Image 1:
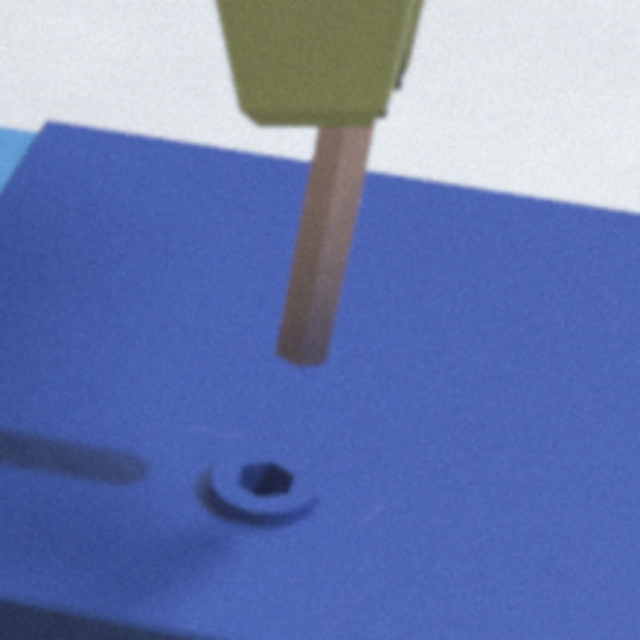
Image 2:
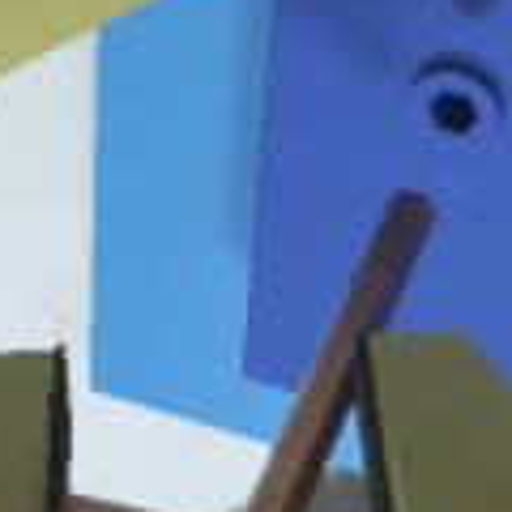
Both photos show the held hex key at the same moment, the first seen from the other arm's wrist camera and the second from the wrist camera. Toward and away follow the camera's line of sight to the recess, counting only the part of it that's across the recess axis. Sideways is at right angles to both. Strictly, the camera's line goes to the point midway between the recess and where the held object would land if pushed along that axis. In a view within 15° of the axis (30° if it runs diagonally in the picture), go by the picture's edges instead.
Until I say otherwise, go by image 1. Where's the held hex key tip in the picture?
[301, 353]

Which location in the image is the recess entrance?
[265, 479]

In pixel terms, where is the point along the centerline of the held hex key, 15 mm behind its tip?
[341, 151]

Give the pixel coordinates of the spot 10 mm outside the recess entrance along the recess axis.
[276, 358]

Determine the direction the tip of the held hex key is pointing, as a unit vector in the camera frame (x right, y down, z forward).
[-0.09, 0.75, 0.66]

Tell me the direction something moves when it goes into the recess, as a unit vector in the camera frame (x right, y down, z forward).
[-0.01, 0.75, 0.66]

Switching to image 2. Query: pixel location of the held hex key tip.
[413, 206]

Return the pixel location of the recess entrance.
[453, 113]

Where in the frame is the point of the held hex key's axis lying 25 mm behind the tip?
[305, 442]

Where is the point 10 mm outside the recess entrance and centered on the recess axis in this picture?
[416, 184]

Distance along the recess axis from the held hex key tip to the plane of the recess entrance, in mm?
10.6 mm

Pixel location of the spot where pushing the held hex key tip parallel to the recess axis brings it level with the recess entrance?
[453, 130]

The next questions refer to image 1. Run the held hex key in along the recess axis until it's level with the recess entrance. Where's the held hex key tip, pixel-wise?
[288, 482]

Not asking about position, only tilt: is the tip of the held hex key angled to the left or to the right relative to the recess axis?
left

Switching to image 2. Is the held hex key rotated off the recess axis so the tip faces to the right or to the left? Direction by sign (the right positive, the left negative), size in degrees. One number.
-2
